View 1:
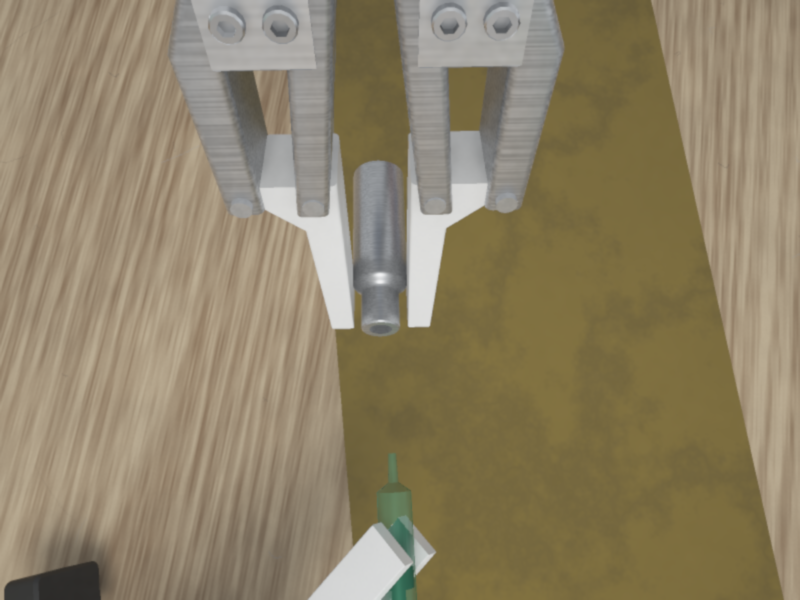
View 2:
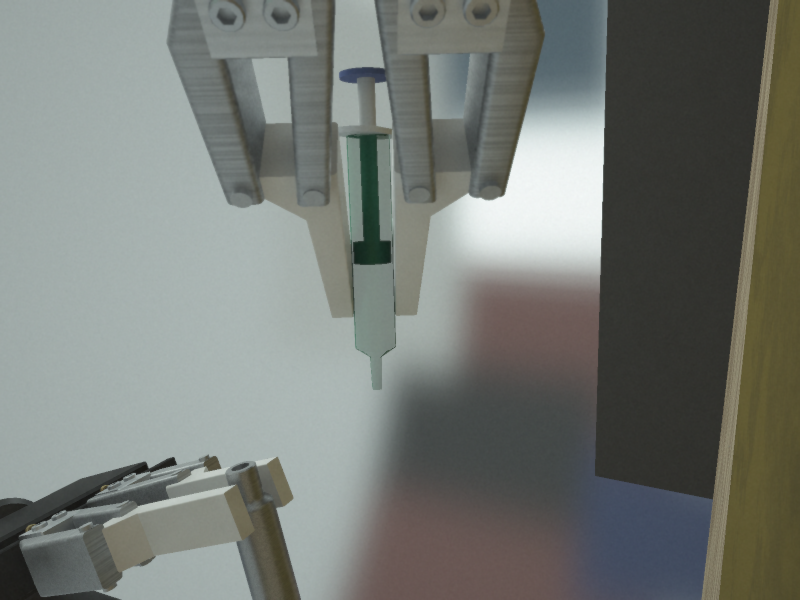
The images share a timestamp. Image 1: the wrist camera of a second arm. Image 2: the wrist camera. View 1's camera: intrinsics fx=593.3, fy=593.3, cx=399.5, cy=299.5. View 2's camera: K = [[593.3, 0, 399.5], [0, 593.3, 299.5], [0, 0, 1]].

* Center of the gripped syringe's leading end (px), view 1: [392, 453]
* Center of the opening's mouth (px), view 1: [380, 329]
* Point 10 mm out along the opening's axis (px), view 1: [381, 363]
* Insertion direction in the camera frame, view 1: [-0.03, -0.90, 0.44]
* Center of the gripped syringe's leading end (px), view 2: [377, 388]
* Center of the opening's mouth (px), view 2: [240, 466]
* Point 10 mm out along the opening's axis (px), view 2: [232, 439]
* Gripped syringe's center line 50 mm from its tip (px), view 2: [371, 218]
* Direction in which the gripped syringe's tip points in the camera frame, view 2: [0.03, 0.99, 0.17]
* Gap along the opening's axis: 21 mm
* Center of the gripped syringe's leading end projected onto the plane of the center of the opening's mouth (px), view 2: [394, 456]
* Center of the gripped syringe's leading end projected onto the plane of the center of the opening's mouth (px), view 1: [390, 394]

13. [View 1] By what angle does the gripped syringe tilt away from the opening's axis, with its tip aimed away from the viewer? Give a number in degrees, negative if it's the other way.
-13

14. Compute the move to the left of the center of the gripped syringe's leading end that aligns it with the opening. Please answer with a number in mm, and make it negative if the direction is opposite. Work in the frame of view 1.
3

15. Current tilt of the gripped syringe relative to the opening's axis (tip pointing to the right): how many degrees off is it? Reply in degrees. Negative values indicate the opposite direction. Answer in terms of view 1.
-2

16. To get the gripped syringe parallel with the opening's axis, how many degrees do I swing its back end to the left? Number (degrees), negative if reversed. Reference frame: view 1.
2

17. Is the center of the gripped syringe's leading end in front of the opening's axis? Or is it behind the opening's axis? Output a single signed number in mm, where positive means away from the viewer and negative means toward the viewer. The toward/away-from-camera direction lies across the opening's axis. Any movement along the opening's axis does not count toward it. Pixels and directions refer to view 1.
60

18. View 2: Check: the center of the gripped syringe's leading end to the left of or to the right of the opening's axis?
Right

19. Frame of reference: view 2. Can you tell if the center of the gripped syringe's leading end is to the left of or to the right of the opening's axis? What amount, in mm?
Right, 47 mm

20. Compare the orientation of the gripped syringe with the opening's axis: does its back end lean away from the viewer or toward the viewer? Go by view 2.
Toward

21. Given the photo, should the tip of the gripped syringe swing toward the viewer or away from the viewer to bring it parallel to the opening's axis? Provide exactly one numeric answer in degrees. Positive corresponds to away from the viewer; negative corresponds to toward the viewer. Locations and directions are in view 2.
-7
